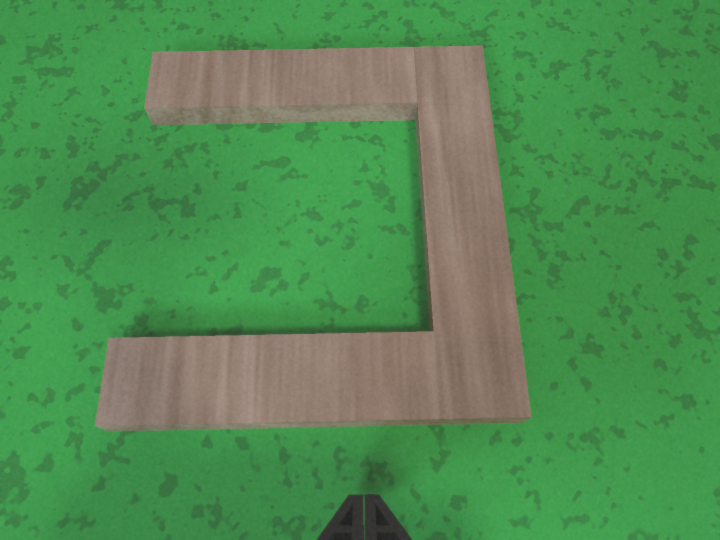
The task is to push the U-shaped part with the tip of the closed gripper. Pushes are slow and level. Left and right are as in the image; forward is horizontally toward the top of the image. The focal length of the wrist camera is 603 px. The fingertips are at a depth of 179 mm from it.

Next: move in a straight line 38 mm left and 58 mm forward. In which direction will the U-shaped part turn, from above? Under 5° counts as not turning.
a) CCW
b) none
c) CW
c
